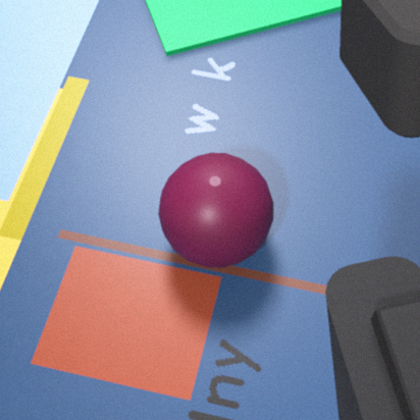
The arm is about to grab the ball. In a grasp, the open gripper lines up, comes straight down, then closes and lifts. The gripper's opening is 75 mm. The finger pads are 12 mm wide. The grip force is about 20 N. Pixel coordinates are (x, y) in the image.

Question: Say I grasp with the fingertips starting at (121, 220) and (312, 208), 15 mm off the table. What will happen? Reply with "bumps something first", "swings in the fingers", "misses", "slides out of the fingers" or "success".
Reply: success
